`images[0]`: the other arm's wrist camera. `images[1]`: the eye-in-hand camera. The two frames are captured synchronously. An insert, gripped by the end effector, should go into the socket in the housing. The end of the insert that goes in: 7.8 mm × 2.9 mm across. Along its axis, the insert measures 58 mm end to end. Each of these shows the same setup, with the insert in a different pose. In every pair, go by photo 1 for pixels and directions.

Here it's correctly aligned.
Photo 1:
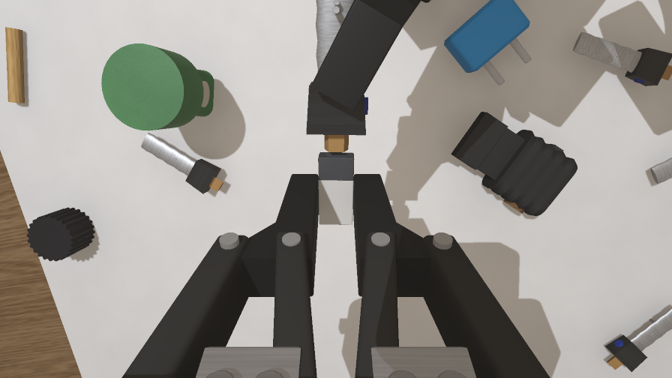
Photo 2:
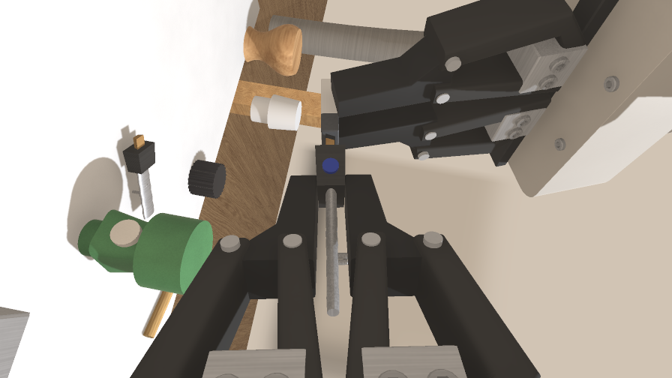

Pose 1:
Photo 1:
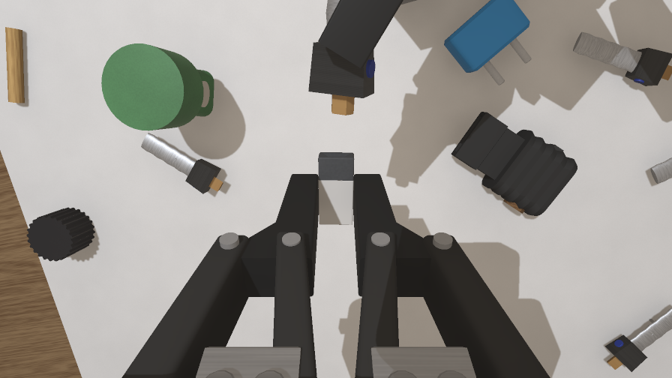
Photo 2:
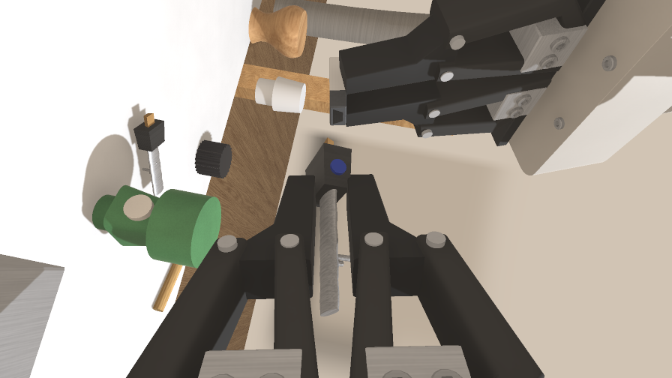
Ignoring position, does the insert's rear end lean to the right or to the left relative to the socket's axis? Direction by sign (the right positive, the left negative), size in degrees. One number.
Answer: 2.1

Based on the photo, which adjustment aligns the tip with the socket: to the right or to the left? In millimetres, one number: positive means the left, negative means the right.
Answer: 1

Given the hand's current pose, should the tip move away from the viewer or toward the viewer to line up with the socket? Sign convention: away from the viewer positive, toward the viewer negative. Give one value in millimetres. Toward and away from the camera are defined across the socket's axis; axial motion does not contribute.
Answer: -4

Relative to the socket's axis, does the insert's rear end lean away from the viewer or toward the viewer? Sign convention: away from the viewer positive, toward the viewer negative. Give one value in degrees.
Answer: -0.6

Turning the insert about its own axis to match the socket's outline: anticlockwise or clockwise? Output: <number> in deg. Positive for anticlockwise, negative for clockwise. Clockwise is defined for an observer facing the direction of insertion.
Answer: 22.6

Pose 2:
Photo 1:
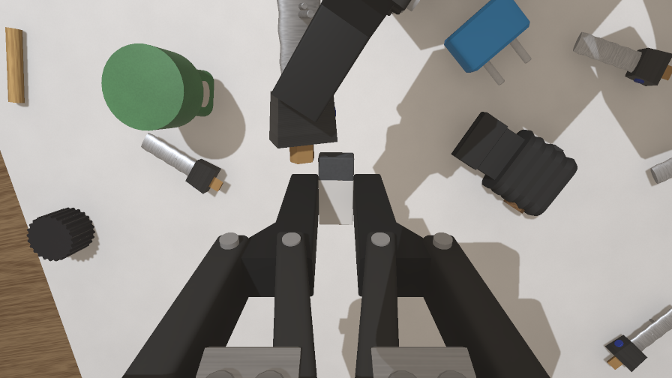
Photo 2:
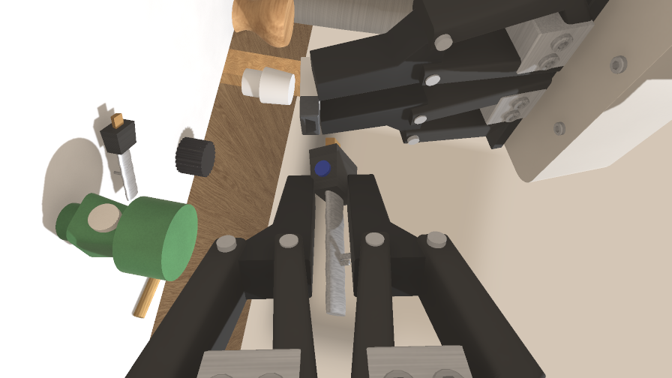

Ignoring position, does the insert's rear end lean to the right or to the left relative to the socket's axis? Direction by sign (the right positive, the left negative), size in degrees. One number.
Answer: 0.0

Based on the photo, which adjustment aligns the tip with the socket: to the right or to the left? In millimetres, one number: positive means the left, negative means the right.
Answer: -10

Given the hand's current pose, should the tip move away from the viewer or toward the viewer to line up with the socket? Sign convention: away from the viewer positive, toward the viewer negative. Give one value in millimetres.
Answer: 7

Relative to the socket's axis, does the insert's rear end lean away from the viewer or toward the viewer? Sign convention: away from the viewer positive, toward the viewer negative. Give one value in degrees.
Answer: 0.4

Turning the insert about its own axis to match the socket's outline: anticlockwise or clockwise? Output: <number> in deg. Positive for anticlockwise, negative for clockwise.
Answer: -24.3

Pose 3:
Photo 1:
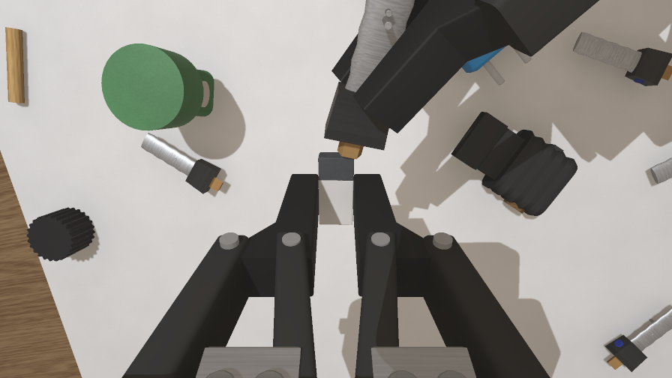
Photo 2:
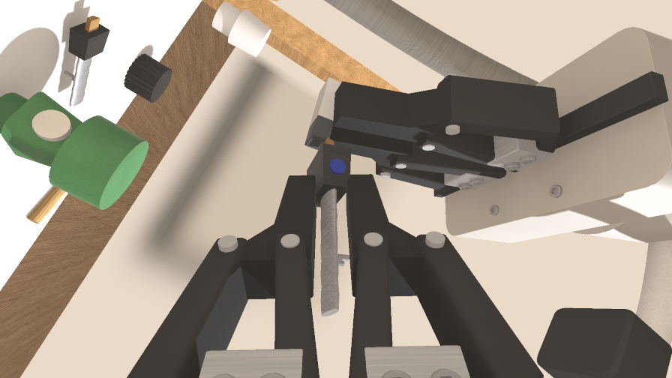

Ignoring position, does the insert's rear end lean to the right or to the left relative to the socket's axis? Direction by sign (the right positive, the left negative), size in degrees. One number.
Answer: 12.0

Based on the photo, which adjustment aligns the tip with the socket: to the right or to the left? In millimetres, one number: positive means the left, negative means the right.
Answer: 4

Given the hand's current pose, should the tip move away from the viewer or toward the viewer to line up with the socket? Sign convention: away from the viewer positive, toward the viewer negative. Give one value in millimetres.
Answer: 3

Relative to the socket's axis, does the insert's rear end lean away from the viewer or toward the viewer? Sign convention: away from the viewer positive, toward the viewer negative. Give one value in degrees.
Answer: -10.5

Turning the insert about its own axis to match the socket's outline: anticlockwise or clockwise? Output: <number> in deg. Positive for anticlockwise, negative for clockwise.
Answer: -1.1

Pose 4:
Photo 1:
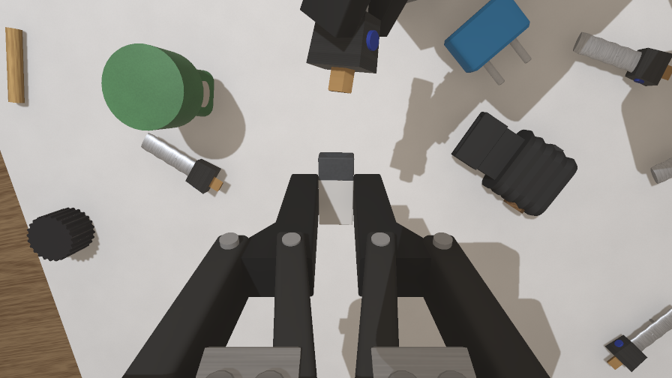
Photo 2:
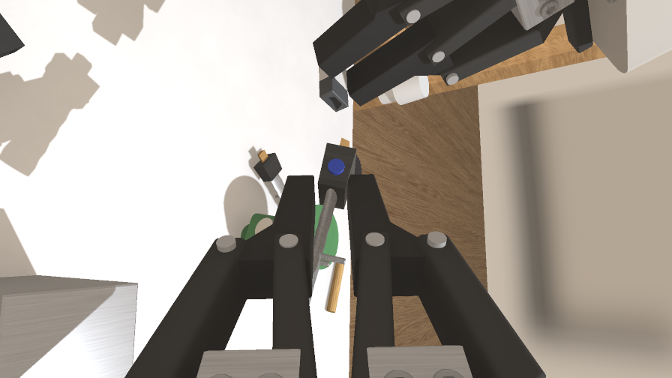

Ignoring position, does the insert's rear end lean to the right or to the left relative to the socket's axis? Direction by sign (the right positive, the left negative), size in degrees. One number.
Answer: 8.5

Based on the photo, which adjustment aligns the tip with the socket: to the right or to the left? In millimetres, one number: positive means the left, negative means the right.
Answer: 0

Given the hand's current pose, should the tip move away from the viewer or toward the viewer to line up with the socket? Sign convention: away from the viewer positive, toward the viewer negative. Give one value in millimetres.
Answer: 4

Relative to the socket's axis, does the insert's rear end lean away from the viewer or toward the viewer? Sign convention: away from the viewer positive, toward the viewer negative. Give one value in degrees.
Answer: 12.9

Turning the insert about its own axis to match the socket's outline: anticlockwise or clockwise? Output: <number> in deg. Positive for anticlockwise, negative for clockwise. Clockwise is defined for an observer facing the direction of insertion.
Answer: 33.5

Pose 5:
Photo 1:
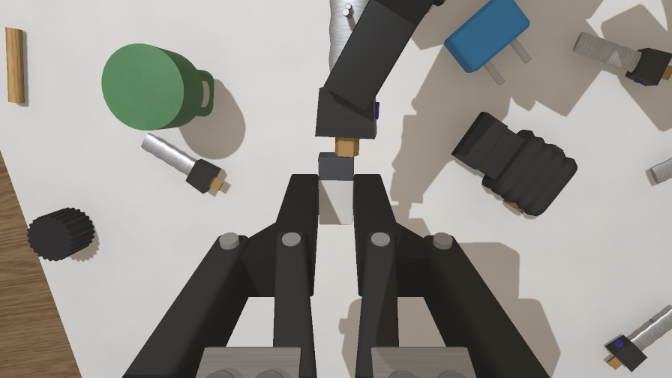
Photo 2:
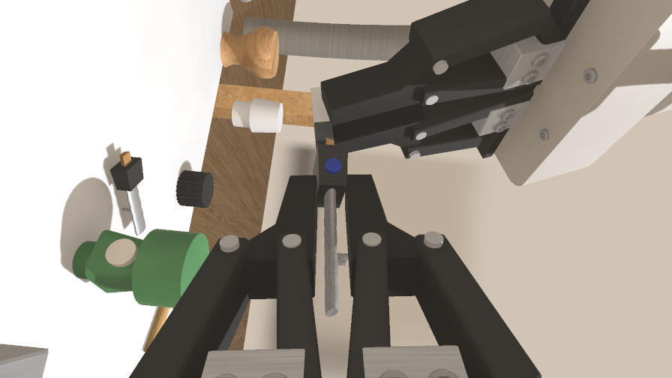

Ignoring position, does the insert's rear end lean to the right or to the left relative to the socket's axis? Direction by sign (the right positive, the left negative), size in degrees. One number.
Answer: 0.7

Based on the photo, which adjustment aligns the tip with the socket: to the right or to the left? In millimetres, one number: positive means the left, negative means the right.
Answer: 3

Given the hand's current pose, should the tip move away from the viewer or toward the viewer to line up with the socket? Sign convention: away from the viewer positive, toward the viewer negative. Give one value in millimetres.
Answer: 2

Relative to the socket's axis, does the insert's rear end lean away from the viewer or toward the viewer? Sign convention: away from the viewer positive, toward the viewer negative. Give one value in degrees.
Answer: 5.0

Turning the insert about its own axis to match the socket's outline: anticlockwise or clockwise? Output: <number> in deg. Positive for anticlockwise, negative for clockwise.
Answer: 8.1
